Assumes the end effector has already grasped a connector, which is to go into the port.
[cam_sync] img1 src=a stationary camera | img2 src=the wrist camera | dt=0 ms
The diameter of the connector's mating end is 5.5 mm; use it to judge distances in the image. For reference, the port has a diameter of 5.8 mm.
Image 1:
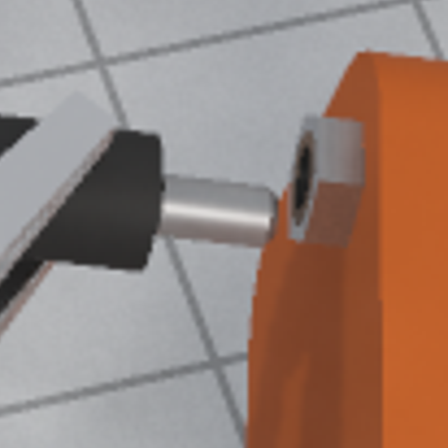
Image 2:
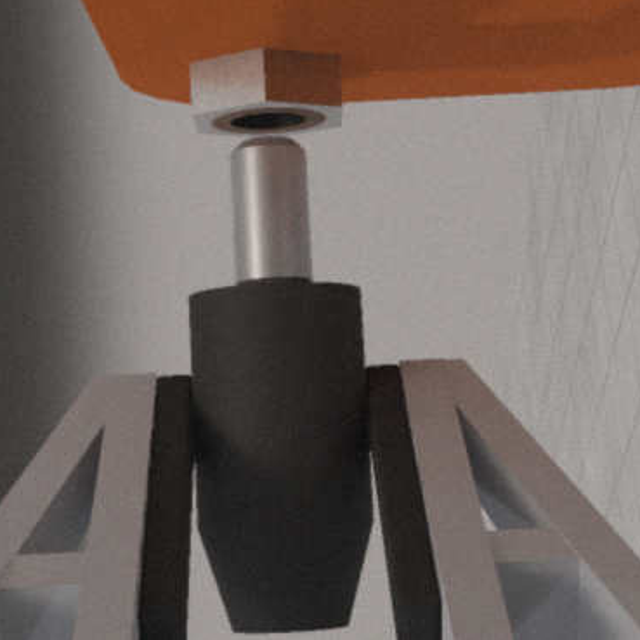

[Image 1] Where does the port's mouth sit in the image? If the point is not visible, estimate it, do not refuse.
[303, 178]
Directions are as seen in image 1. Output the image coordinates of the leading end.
[273, 218]
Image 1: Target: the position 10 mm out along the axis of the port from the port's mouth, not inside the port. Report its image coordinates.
[190, 164]
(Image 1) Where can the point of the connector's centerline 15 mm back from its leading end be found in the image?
[102, 197]
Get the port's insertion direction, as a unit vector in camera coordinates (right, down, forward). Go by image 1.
[0.99, 0.12, -0.01]
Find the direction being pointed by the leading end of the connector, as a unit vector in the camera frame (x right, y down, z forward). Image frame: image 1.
[0.99, 0.12, -0.01]
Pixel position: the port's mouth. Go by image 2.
[268, 120]
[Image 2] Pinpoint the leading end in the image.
[267, 142]
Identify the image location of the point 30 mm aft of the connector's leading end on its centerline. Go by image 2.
[287, 568]
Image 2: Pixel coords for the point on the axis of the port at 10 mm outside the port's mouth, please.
[275, 252]
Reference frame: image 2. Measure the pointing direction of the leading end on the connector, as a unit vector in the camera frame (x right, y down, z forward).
[-0.05, -0.98, 0.19]
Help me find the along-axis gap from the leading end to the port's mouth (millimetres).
2.6 mm
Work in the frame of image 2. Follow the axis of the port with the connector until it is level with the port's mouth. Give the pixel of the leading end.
[265, 107]
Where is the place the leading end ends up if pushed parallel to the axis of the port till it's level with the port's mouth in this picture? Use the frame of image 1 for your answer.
[303, 222]
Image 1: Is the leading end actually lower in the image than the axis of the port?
Yes
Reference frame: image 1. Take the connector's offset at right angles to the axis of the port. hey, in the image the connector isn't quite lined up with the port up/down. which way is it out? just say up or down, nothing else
down
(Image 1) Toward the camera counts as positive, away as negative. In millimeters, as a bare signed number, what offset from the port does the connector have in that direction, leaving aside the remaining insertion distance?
2.2
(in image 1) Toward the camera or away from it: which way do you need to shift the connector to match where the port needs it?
Away
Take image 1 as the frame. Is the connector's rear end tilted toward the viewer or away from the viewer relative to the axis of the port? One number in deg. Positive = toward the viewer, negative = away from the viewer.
0
